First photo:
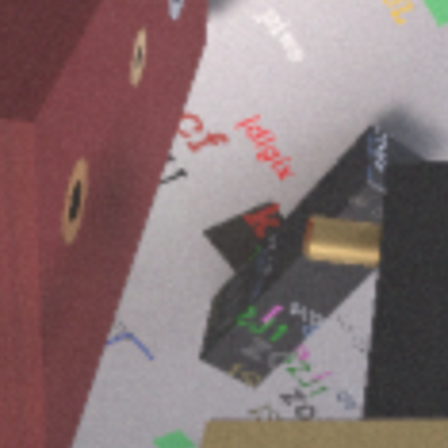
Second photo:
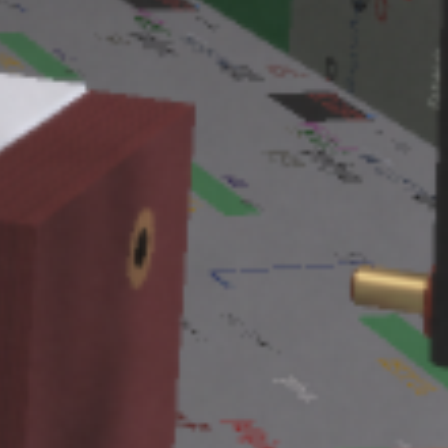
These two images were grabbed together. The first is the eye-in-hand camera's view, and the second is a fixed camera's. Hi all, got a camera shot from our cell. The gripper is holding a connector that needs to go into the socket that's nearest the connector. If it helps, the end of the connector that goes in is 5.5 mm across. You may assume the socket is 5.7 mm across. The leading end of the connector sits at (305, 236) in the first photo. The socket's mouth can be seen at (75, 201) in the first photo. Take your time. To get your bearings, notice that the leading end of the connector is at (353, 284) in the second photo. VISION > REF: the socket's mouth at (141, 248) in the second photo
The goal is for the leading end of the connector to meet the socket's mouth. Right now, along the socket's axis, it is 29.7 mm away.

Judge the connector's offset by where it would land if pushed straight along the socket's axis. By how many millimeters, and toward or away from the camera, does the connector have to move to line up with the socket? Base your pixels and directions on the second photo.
1.2 mm away from the camera.

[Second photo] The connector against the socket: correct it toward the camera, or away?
away

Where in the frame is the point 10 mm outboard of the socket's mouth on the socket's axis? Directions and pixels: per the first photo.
(153, 210)

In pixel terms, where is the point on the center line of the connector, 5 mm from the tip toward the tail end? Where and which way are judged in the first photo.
(343, 241)

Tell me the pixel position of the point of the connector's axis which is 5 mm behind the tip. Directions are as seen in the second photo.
(389, 289)

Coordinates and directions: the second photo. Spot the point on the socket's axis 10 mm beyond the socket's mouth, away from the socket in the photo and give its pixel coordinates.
(212, 258)

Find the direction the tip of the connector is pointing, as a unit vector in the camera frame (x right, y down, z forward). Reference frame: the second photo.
[-0.98, -0.14, 0.11]

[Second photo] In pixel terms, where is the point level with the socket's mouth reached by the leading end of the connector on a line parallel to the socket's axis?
(137, 253)

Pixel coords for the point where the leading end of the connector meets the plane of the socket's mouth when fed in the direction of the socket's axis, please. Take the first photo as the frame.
(75, 208)
